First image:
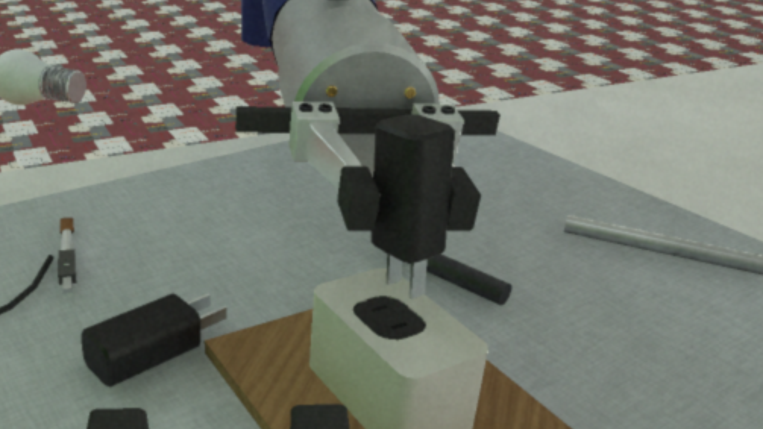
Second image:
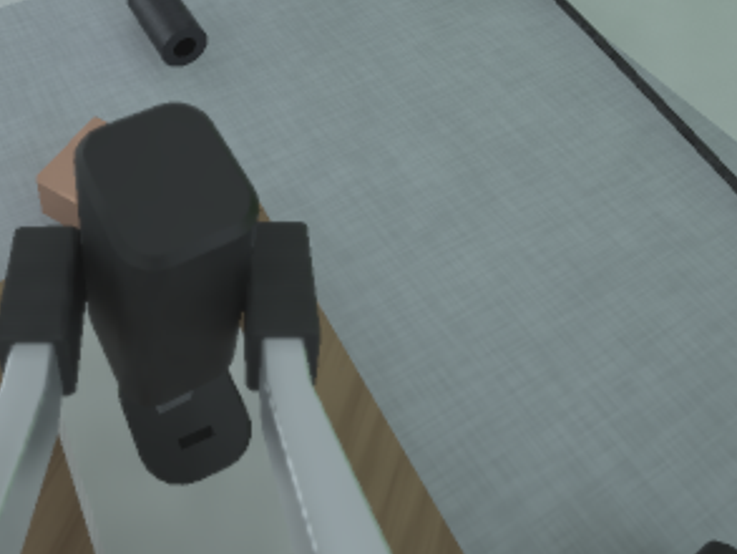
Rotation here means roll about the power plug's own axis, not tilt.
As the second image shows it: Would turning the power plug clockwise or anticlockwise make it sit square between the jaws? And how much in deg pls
Clockwise, 26.4°
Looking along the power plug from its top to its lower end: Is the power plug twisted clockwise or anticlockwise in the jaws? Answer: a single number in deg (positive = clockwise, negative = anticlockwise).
-26.4
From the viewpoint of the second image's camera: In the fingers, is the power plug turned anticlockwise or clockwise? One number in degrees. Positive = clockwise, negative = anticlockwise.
-26.4
